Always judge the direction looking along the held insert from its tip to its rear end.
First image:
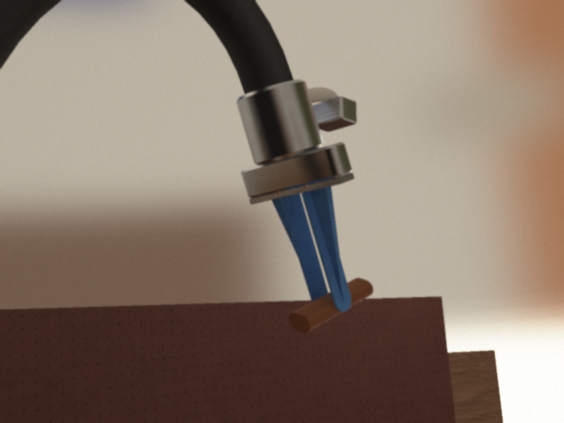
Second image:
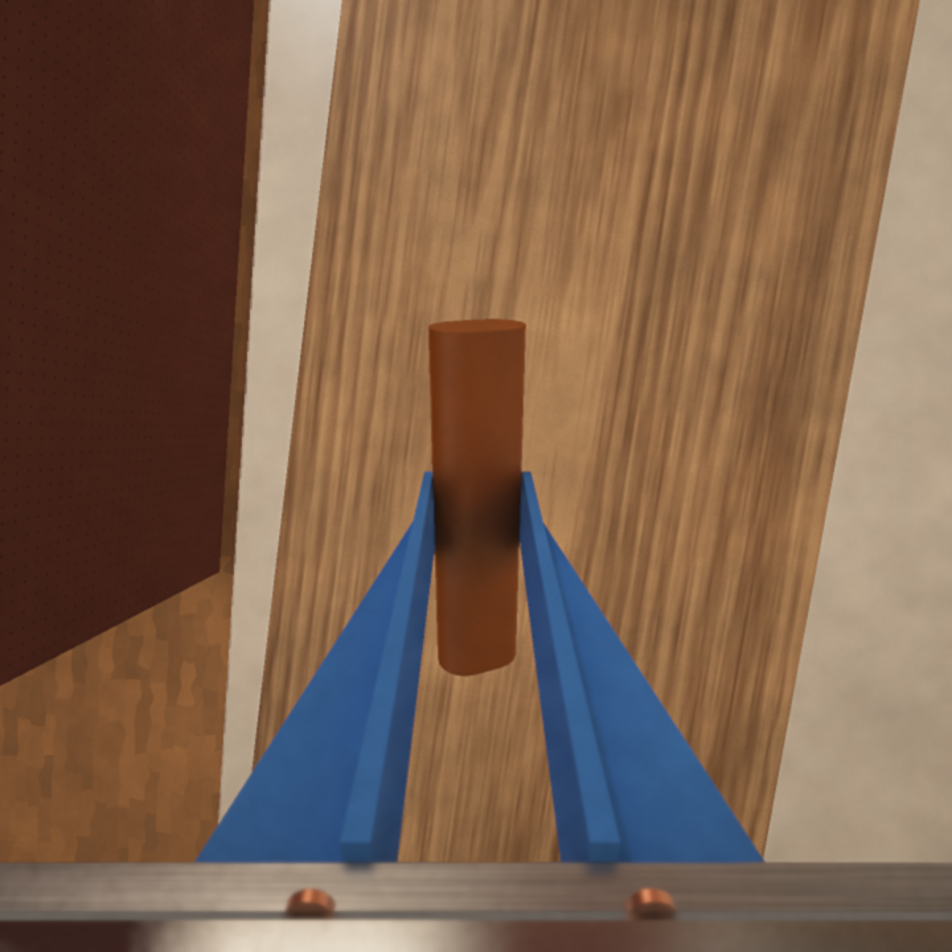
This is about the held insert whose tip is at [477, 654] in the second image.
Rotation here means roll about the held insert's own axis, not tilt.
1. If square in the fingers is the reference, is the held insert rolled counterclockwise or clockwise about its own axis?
Clockwise
